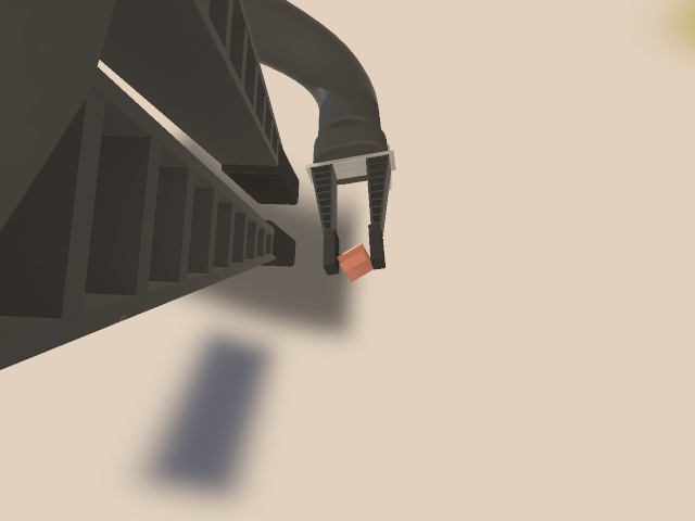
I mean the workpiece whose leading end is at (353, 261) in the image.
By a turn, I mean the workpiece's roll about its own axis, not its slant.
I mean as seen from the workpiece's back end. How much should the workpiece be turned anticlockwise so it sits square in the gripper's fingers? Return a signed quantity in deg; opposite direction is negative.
+23
